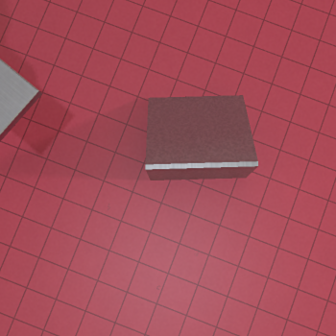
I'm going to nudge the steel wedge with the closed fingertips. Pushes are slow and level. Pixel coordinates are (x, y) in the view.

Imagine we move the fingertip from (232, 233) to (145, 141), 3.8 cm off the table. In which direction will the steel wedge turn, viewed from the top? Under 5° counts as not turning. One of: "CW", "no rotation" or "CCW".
CW
